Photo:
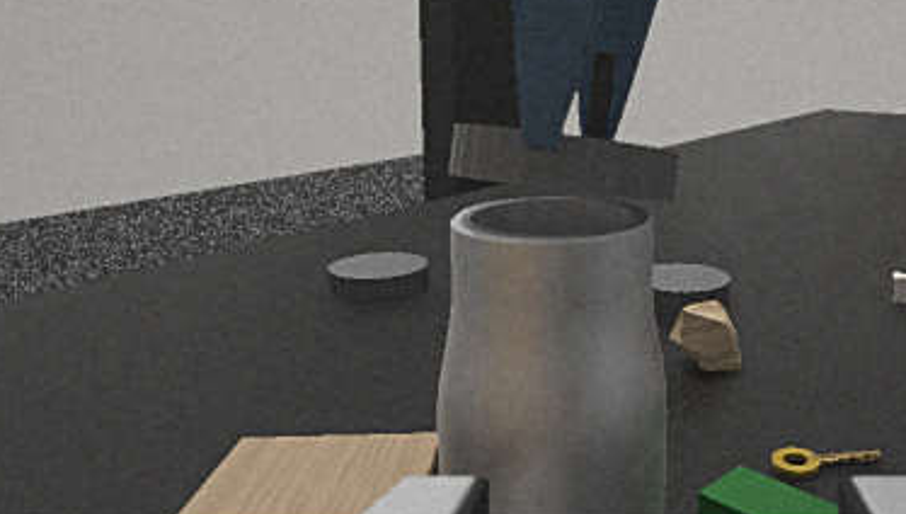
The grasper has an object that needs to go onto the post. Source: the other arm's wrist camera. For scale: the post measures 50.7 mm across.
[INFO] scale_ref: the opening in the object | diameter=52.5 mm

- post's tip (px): [553, 215]
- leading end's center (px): [562, 187]
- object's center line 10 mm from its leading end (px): [567, 148]
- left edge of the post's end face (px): [455, 216]
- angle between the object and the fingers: 0.0°
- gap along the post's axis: 6.7 mm
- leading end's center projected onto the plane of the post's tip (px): [562, 213]
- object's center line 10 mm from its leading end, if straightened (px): [562, 148]

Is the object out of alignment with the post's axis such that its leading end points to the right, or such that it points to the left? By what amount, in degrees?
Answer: 7.4° left

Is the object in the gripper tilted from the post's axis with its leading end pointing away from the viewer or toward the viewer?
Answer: toward

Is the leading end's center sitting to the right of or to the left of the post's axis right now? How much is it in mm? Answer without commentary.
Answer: 2.4 mm right

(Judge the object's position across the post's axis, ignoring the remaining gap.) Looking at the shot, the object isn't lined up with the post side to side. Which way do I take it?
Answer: Left

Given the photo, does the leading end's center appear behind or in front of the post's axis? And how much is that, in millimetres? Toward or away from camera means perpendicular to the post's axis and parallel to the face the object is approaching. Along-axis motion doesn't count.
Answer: Hard to tell from this view: somewhere between 7.0 mm in front and 5.0 mm behind. A closer look or another angle would help.
